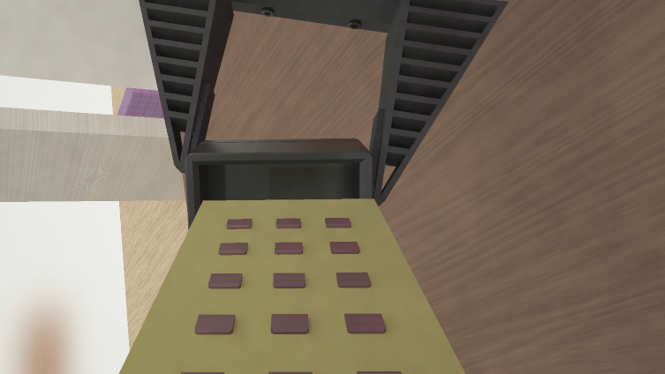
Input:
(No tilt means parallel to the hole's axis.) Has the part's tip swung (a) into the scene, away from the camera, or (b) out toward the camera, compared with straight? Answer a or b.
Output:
b

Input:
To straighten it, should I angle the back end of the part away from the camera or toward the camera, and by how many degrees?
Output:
Toward the camera, 3 degrees

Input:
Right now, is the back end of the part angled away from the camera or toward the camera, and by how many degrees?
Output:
Away from the camera, 3 degrees

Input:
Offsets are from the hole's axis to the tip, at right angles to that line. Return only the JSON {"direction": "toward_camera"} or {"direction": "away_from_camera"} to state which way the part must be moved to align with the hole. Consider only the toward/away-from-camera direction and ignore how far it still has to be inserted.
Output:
{"direction": "toward_camera"}

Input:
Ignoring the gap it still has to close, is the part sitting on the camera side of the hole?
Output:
No

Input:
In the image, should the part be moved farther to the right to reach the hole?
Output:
No

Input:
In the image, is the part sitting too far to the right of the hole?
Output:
Yes
